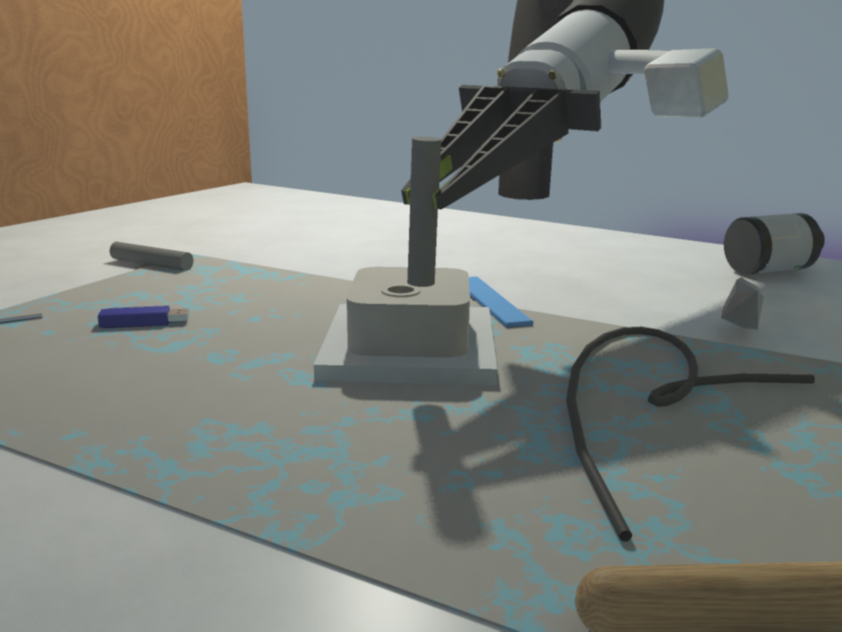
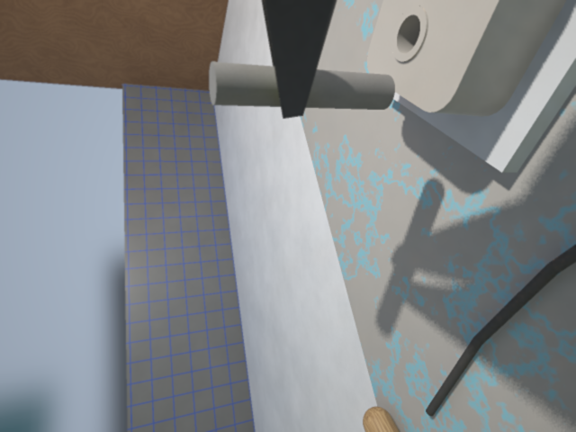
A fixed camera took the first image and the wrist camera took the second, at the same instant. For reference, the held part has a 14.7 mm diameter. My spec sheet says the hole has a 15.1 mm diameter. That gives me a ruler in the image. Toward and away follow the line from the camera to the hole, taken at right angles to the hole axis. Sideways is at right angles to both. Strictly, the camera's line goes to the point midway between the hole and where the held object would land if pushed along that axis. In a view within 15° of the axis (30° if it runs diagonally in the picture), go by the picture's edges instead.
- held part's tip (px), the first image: [421, 282]
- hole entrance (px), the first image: [400, 289]
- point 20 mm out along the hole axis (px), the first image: [400, 254]
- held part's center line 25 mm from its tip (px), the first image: [422, 236]
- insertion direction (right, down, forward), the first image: [-0.01, 0.95, 0.32]
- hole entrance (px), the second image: [408, 34]
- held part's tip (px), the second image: [384, 92]
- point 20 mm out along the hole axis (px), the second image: [369, 27]
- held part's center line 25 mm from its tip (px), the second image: [334, 90]
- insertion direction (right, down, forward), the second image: [0.93, -0.05, 0.36]
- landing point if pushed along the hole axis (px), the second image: [403, 94]
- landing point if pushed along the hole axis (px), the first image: [420, 301]
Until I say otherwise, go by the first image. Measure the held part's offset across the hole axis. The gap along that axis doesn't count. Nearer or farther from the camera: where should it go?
farther
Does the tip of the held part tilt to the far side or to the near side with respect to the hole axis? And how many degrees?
2° to the far side
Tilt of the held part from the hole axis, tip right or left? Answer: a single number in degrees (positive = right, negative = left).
-2
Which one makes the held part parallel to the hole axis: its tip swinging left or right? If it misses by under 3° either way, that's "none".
none
